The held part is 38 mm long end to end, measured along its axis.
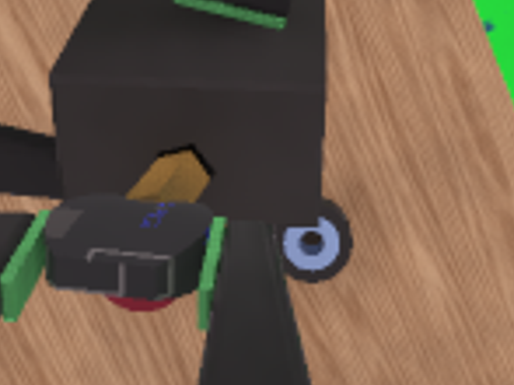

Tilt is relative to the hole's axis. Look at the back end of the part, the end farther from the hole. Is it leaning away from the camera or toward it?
Toward it
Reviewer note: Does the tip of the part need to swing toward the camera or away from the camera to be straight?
The tip needs to swing 9° toward the camera.
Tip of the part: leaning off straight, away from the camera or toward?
Away
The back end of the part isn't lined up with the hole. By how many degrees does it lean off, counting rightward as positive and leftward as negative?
-10°
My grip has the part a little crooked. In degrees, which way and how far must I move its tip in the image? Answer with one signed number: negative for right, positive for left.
10°
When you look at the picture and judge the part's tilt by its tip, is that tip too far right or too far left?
The tip is too far right.
